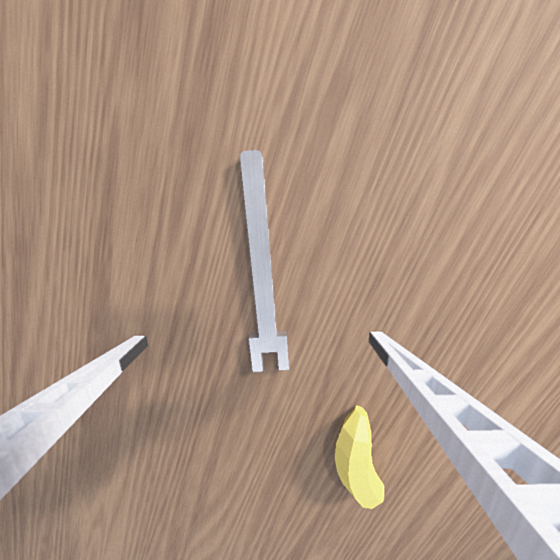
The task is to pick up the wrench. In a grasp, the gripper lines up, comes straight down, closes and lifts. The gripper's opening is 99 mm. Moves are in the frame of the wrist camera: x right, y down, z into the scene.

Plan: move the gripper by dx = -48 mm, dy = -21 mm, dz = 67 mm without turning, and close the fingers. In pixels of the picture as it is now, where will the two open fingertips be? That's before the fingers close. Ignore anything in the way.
(136, 287) and (269, 285)

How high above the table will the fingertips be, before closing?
5 mm

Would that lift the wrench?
No

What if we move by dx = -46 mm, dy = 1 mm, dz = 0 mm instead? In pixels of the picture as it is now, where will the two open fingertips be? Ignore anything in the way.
(45, 342) and (266, 338)

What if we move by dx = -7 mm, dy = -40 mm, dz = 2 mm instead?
(135, 251) and (352, 247)

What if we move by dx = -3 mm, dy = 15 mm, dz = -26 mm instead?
(92, 407) and (390, 402)
